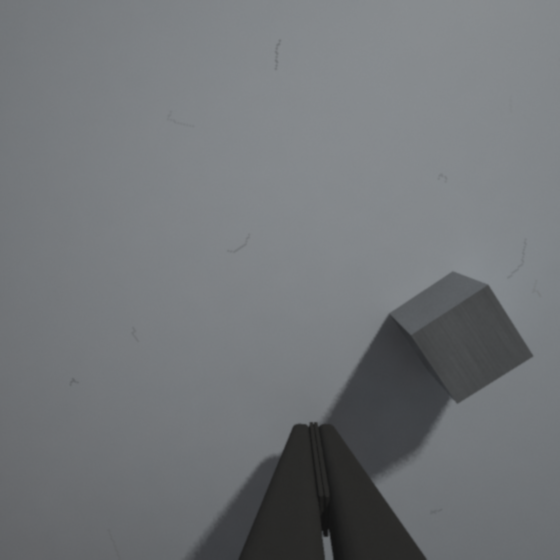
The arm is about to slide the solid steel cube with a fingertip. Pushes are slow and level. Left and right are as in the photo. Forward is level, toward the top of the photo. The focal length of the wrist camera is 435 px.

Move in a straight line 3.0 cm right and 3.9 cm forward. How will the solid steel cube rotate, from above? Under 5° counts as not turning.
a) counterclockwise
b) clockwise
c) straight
b

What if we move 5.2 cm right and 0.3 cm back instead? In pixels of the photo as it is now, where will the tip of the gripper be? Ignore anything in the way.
(490, 447)

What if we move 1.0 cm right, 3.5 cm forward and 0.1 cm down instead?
(347, 320)
